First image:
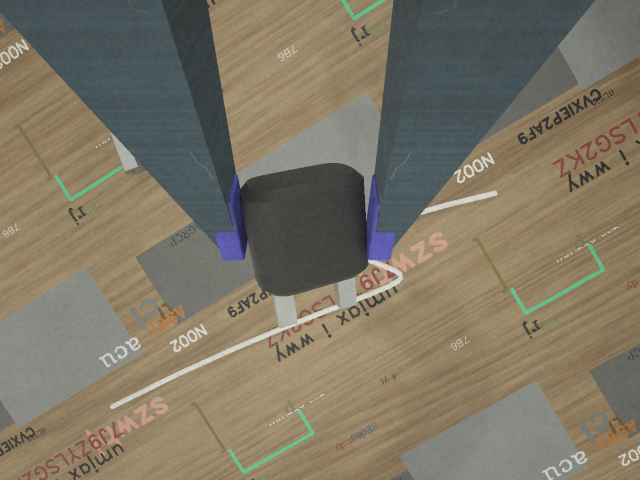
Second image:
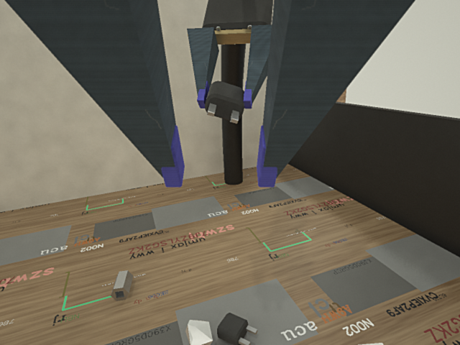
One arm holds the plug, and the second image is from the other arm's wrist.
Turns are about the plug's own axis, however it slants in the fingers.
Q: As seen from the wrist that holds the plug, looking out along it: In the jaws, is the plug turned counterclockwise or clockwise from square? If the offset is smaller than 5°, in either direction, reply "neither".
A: counterclockwise
